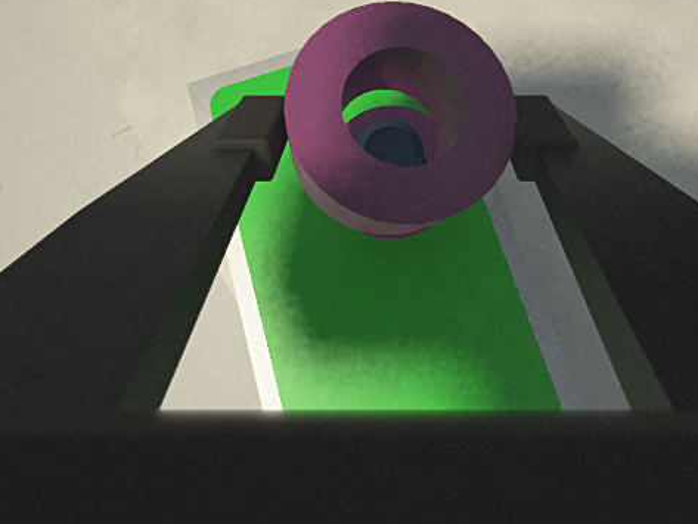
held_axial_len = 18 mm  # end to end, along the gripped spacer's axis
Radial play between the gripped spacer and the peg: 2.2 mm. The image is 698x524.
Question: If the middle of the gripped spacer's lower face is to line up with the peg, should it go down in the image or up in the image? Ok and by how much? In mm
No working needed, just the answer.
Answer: 0.9 mm down
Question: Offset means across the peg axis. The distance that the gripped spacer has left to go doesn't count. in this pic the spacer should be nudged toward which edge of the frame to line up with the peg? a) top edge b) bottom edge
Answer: b
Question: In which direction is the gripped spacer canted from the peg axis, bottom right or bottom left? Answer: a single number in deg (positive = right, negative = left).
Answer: -10
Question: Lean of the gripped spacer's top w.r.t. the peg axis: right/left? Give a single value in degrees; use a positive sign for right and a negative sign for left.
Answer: 10
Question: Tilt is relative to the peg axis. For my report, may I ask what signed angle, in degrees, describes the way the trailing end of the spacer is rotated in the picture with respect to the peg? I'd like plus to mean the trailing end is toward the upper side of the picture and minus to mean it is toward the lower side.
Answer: +4°
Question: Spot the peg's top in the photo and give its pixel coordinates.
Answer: [389, 151]
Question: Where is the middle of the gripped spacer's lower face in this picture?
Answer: [387, 137]
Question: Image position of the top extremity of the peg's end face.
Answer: [389, 126]
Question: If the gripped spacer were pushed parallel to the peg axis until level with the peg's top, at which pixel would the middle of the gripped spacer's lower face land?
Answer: [388, 146]
